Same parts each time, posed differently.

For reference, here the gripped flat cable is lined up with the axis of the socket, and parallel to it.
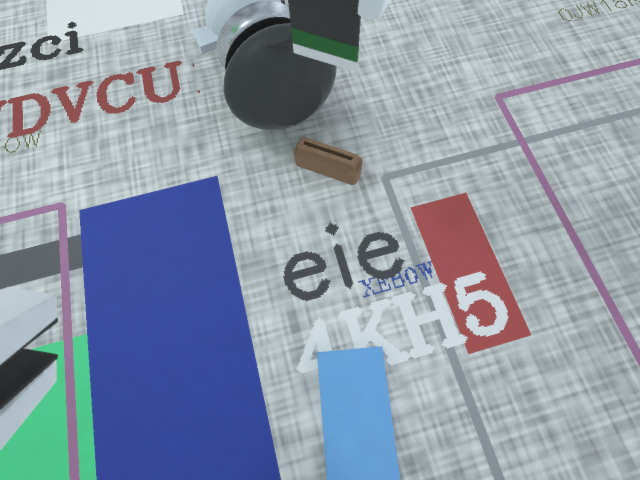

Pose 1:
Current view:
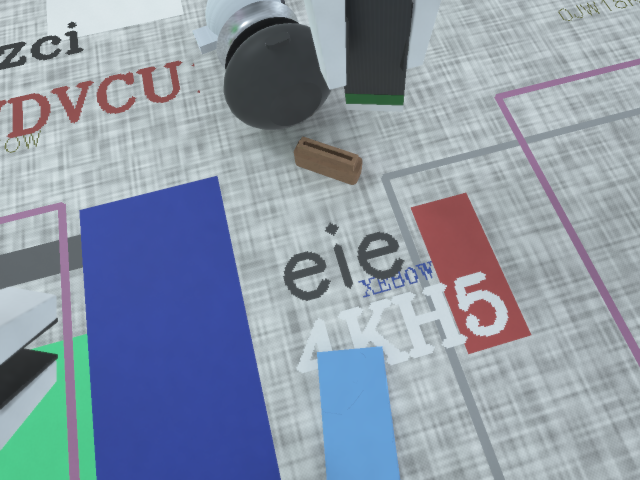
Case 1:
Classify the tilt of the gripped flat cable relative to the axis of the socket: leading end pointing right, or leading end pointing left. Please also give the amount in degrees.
Right, 6 deg

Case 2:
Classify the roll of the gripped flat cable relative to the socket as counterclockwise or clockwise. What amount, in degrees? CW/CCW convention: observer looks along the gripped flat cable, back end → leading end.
Counterclockwise, 15 deg

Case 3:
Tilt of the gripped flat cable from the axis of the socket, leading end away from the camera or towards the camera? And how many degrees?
Away, 3 deg

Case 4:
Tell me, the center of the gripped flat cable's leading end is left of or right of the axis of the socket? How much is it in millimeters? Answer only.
Right, 18.5 mm

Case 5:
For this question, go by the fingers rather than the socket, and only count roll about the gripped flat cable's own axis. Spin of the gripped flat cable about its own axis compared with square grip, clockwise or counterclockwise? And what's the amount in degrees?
Clockwise, 25 deg

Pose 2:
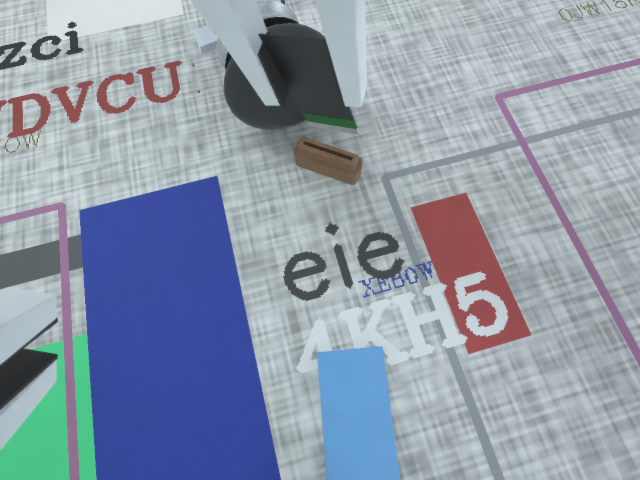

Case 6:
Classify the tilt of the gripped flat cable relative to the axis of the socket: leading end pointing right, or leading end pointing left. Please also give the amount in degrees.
Right, 14 deg

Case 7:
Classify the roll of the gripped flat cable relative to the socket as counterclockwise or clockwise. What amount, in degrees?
Counterclockwise, 3 deg

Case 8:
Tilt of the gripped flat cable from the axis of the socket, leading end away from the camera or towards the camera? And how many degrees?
Away, 4 deg

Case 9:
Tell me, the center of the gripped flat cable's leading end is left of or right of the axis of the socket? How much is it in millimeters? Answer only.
Right, 2.7 mm

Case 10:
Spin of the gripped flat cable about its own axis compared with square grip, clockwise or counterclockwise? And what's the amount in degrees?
Clockwise, 8 deg

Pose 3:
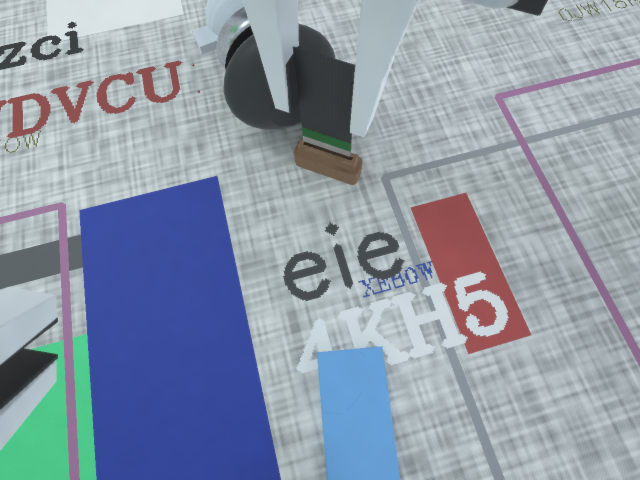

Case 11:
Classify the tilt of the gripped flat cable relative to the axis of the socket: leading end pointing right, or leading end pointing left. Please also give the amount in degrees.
0 deg

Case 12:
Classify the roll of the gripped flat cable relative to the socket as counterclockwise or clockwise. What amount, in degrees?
0 deg

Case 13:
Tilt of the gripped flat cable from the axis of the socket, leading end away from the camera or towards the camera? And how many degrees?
0 deg

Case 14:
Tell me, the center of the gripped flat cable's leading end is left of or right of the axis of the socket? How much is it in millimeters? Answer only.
Left, 0.3 mm

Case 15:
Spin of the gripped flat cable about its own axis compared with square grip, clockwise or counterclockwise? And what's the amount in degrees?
0 deg

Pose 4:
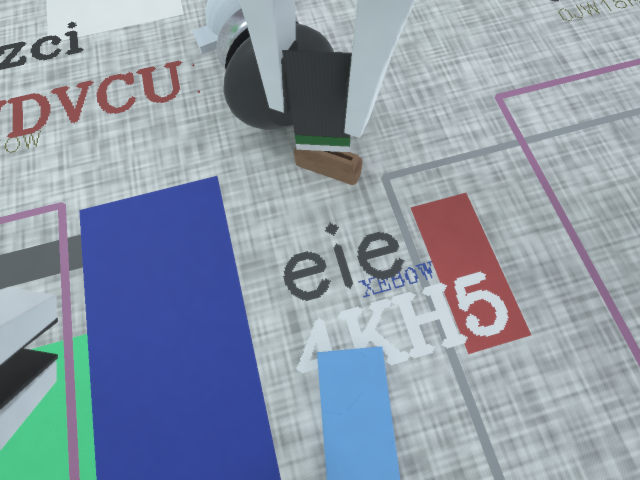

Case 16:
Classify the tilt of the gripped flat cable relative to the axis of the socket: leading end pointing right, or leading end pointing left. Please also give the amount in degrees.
0 deg

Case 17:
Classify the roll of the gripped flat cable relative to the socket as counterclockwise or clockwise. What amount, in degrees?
Counterclockwise, 18 deg

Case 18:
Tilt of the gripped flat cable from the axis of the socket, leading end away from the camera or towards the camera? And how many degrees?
0 deg

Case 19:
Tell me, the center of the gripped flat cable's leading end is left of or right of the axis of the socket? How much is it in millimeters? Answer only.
Left, 1.9 mm

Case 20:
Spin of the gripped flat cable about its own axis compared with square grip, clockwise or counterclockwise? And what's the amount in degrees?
Counterclockwise, 18 deg
